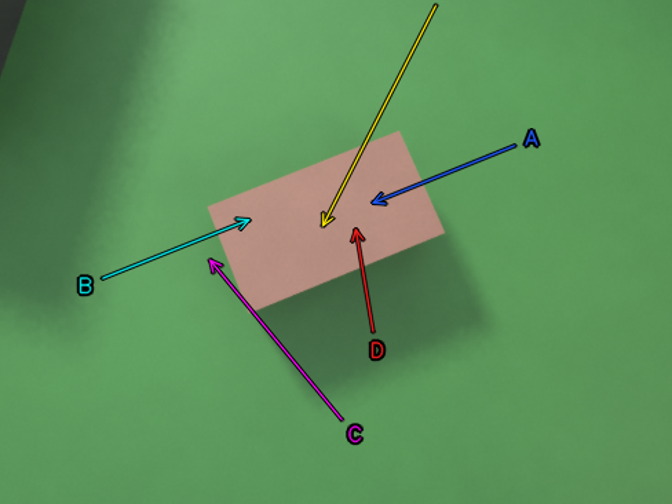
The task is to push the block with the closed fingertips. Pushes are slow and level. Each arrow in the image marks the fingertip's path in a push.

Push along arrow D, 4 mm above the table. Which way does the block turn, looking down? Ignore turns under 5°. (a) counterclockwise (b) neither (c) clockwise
a
